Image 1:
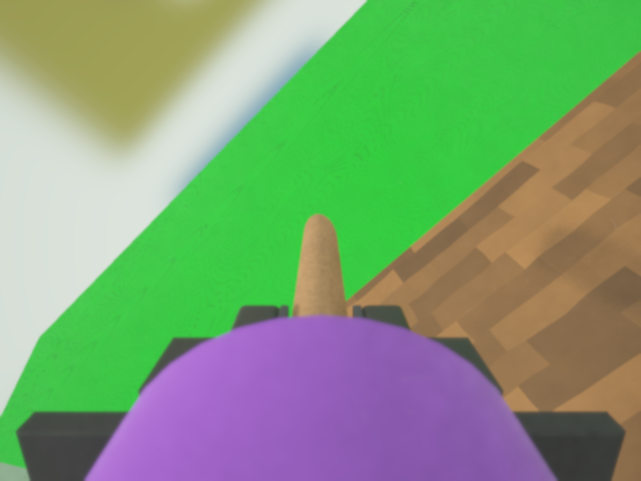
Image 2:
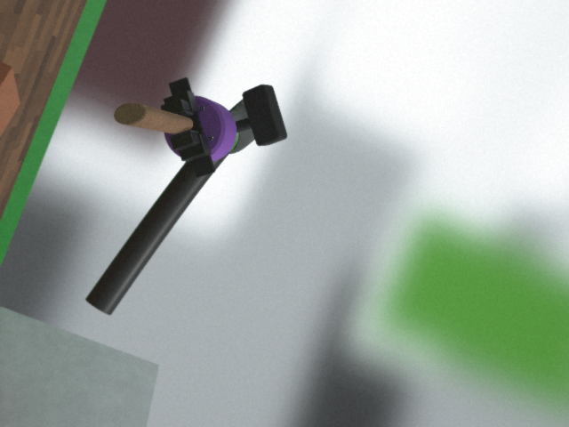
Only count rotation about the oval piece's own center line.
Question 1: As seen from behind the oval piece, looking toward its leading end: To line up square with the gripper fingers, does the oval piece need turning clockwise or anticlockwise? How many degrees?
clockwise, 8 deg
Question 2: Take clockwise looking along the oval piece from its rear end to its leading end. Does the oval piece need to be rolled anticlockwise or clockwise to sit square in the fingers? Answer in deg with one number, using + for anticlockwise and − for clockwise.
-8
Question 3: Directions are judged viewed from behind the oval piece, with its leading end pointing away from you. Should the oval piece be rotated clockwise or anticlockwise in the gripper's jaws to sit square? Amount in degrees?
clockwise, 8 deg
